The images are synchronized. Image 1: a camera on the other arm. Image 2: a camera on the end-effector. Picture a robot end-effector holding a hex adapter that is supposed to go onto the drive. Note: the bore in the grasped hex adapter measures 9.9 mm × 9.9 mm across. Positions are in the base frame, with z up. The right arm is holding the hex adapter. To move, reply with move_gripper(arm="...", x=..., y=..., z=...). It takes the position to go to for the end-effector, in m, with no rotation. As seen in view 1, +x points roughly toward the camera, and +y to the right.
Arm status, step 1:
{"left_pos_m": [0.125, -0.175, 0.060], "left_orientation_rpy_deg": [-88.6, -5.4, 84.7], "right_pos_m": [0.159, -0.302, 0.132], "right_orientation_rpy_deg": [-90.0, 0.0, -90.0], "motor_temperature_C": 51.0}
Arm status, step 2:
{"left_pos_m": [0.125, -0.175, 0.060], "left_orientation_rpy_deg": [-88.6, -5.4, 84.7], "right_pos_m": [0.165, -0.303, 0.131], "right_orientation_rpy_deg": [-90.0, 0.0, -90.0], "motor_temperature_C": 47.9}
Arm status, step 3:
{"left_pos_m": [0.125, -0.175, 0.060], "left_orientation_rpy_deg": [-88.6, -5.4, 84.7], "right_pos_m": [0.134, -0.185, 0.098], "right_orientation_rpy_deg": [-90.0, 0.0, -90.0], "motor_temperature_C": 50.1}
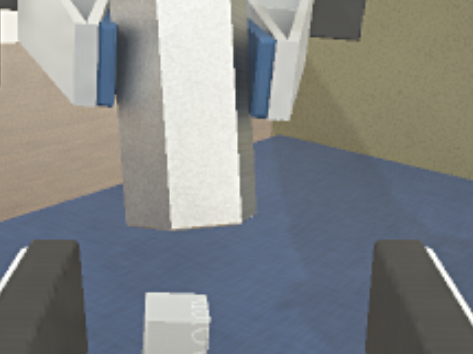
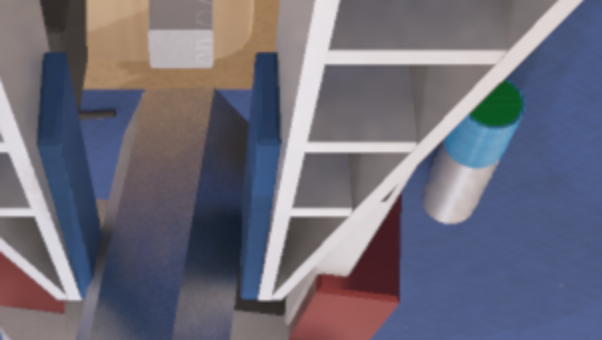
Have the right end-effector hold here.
move_gripper(arm="right", x=0.134, y=-0.185, z=0.098)
